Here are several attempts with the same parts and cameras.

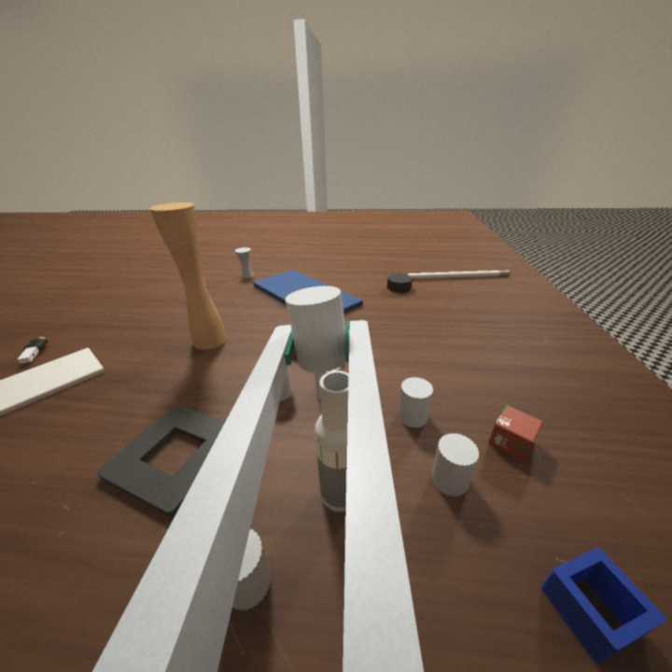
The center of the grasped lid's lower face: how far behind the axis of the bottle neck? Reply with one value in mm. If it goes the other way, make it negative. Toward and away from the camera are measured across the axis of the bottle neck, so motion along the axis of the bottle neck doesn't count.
-1.1
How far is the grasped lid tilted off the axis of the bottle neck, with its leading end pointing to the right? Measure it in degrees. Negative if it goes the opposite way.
6
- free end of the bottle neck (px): x=336, y=381
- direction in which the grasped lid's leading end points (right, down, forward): [0.13, 0.90, 0.43]

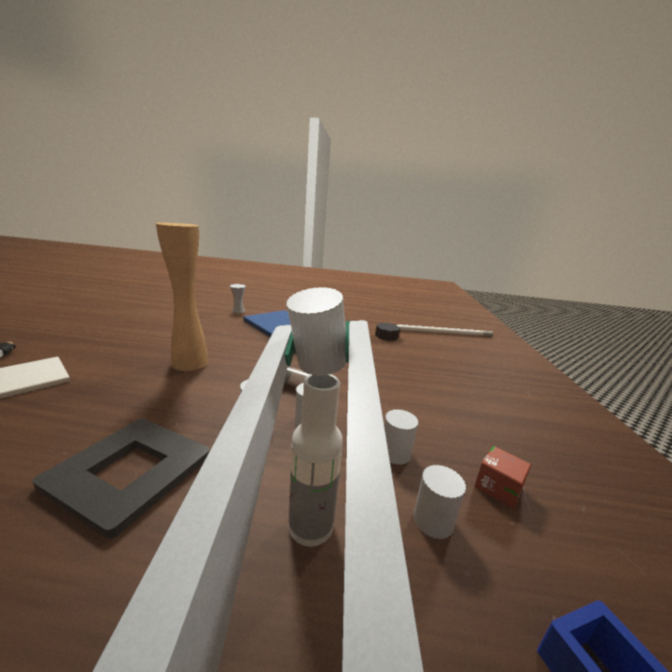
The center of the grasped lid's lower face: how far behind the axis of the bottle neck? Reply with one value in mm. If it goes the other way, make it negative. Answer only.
3.2
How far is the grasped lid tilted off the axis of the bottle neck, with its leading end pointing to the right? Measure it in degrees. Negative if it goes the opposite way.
10
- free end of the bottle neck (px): x=322, y=381
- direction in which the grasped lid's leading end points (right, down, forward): [0.10, 0.84, 0.53]

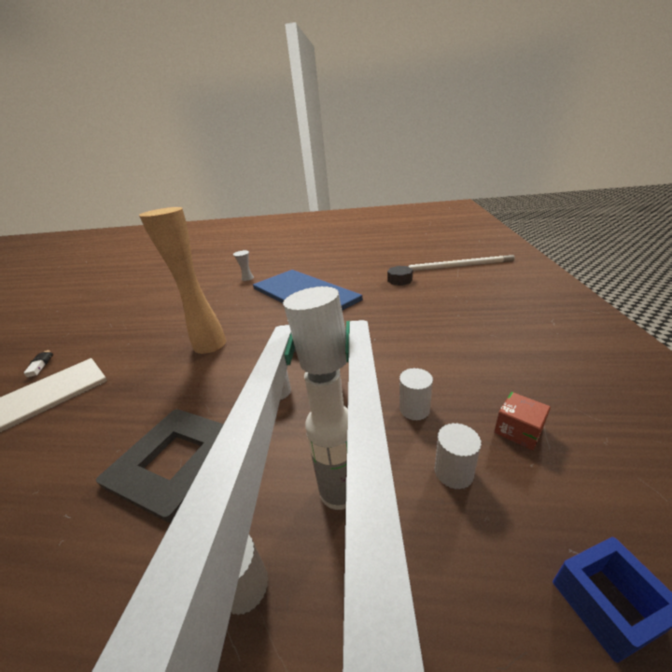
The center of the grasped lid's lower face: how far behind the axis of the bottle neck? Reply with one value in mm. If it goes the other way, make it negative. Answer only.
1.1
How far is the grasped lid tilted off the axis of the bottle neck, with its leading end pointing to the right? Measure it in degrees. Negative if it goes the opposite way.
4
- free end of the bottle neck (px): x=322, y=373
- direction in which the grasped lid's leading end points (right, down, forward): [0.17, 0.86, 0.47]

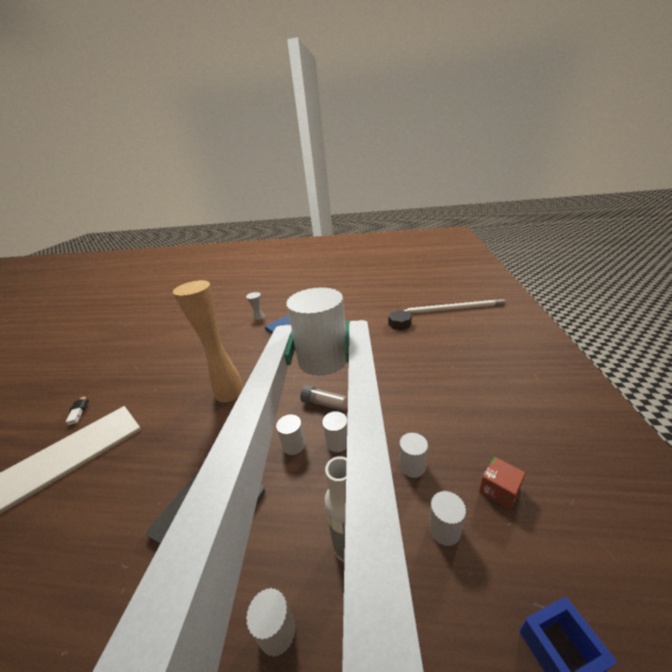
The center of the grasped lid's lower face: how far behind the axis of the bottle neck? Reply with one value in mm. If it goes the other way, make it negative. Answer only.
0.0
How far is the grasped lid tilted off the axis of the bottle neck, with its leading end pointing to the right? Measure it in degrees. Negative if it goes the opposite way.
0
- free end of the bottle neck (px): x=339, y=468
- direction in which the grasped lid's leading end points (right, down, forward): [0.10, 0.84, 0.53]
